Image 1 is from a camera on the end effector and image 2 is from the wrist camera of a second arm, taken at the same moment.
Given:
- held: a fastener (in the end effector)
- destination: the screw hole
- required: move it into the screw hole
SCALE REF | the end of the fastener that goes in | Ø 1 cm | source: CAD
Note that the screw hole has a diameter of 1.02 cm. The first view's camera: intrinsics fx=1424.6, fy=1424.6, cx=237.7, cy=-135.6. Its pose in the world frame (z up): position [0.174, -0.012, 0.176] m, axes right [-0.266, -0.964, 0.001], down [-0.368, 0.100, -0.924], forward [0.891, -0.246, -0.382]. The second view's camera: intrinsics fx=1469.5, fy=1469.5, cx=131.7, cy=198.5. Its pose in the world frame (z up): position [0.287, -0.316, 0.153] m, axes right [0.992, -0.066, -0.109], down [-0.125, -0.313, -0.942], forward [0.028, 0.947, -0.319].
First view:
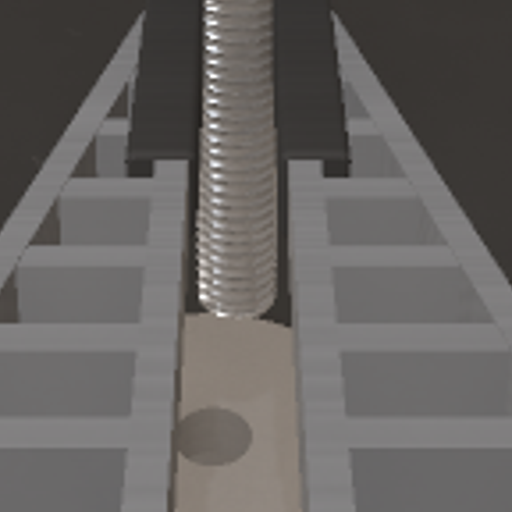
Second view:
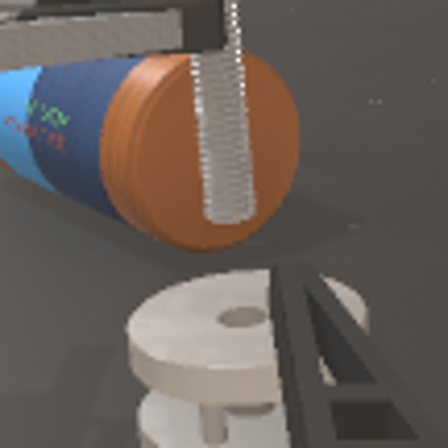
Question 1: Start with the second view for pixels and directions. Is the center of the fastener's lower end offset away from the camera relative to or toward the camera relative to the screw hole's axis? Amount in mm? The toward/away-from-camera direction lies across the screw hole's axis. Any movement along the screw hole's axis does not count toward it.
toward, 3.0 mm
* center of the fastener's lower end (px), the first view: (237, 295)
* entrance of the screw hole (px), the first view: (213, 436)
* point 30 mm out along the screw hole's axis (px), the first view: (211, 247)
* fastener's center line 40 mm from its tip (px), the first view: (238, 10)
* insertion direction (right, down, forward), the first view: [0.00, 0.92, 0.38]
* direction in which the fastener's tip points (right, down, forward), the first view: [0.00, 0.93, 0.38]
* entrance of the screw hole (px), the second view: (242, 317)
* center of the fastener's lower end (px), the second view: (230, 215)
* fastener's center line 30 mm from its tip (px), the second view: (216, 63)
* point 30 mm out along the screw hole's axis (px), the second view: (229, 174)
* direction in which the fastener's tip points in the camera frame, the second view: [0.11, 0.94, 0.32]
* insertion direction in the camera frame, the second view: [0.11, 0.94, 0.32]
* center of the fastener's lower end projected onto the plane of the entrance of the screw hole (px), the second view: (240, 323)
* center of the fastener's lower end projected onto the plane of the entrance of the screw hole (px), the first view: (236, 436)
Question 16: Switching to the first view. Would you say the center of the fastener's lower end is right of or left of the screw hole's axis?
right
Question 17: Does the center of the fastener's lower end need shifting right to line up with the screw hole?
no
